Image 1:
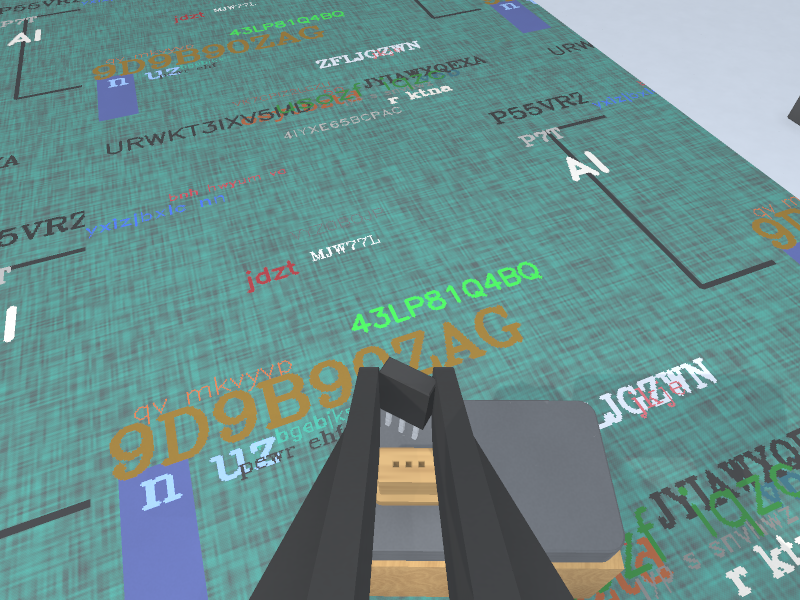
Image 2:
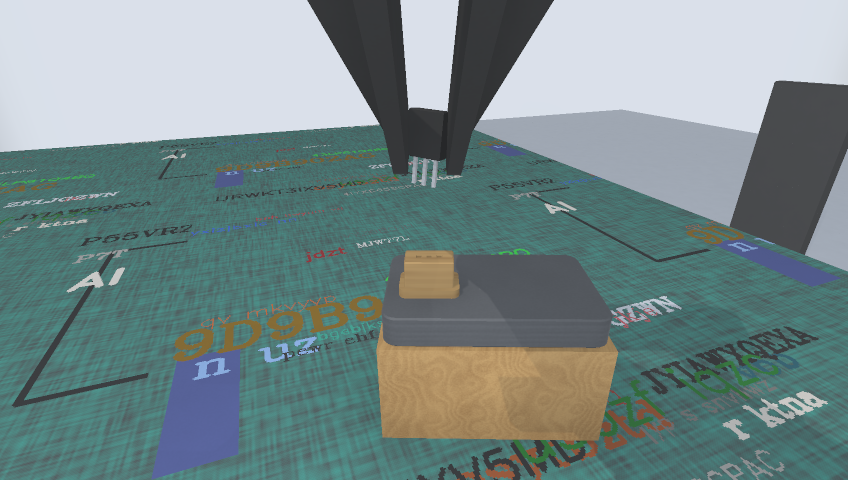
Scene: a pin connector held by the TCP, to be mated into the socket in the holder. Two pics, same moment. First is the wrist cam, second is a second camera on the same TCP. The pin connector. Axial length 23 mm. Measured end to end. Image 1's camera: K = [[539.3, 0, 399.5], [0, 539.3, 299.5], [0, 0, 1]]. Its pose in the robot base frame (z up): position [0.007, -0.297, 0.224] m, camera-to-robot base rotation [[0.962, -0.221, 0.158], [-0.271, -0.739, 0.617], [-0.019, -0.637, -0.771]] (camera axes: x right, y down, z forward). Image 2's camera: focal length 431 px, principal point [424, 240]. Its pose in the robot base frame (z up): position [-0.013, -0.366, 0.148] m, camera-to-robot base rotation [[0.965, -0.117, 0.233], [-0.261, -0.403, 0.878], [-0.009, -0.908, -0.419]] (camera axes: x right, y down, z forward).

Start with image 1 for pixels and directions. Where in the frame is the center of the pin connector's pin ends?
[401, 430]
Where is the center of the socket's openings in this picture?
[408, 464]
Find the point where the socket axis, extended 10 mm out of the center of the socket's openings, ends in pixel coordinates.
[408, 448]
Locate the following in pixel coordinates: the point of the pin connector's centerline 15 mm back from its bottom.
[406, 395]
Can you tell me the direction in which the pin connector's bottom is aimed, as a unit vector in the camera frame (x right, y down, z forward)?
[-0.07, 0.67, 0.74]
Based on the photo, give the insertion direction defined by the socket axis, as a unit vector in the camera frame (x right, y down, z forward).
[0.02, 0.64, 0.77]
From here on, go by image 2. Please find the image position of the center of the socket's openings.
[429, 256]
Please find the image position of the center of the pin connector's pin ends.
[423, 185]
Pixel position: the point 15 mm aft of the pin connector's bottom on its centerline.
[427, 136]
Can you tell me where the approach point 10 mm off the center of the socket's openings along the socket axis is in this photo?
[429, 229]
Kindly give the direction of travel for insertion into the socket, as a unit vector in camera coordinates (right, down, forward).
[0.01, 0.91, 0.42]
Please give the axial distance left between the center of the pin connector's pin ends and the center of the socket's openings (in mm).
26.3
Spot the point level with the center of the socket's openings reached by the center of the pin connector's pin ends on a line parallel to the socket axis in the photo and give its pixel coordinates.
[424, 259]
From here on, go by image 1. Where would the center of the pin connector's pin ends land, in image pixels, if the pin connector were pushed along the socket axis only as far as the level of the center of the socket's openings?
[402, 474]
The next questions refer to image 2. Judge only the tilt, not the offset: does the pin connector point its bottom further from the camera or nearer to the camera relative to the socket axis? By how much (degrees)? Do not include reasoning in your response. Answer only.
3° nearer
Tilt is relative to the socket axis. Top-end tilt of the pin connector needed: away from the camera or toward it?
The top end needs tilting 3° toward the camera.
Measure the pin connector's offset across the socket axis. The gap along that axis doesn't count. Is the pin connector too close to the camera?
Yes.
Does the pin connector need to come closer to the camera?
No.
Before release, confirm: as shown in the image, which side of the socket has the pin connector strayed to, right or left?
Left
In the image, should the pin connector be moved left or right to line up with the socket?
Right
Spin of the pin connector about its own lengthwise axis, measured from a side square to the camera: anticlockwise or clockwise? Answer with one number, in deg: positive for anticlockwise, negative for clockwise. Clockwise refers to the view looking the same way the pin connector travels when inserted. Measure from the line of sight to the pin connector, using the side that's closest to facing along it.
-28
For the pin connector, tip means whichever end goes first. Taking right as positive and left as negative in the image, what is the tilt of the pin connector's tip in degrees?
-5°
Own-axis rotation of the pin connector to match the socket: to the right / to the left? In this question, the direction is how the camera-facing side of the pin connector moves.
right
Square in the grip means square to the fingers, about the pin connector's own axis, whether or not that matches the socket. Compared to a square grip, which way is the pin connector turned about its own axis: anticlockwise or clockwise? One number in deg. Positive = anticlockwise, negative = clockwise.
-28
